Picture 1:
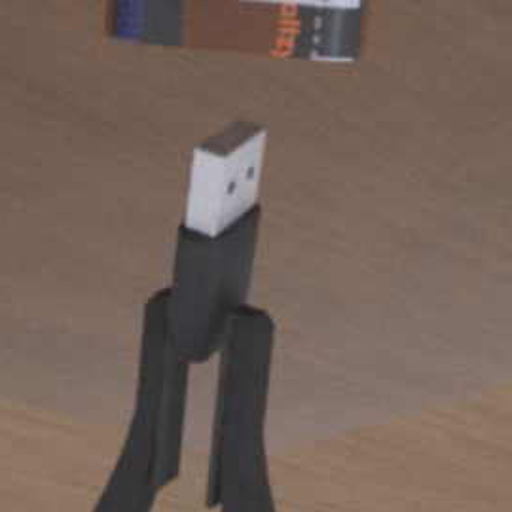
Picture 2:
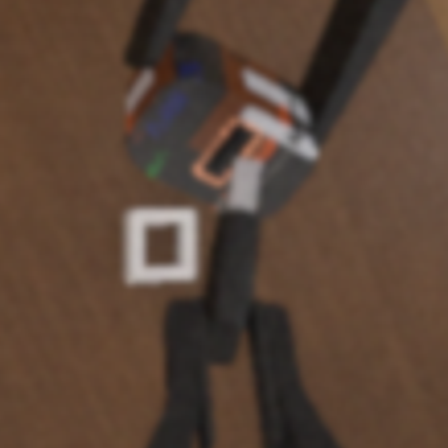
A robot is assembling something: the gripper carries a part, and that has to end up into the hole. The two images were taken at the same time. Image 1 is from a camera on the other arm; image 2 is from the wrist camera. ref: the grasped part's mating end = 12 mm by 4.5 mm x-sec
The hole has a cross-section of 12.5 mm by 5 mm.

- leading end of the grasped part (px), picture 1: (231, 136)
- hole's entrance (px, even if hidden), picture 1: (238, 44)
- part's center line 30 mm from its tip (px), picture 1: (206, 322)
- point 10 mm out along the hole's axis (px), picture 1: (231, 118)
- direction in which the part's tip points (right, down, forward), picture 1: [0.08, -0.88, -0.47]
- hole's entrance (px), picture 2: (228, 151)
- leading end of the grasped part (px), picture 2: (242, 182)
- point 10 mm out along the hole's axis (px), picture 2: (232, 184)
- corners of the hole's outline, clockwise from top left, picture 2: (236, 120), (259, 132), (219, 182), (197, 170)
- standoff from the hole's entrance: 11.9 mm
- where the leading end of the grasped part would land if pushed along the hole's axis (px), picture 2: (236, 143)
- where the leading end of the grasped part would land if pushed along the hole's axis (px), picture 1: (240, 46)
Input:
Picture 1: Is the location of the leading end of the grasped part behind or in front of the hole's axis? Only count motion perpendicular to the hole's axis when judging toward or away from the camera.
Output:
in front
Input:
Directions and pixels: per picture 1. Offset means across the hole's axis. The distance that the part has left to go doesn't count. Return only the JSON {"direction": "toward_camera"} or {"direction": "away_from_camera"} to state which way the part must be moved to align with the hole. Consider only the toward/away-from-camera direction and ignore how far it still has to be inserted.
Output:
{"direction": "away_from_camera"}
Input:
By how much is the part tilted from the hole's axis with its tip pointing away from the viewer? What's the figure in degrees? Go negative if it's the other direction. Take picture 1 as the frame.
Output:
-15
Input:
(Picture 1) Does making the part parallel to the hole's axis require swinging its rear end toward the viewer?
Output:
yes
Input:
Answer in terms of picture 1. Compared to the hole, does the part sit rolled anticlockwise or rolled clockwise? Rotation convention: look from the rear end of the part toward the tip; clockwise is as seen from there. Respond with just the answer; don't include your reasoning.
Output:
anticlockwise
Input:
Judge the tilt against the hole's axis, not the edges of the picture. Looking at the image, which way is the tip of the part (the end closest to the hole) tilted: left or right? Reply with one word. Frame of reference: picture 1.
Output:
right
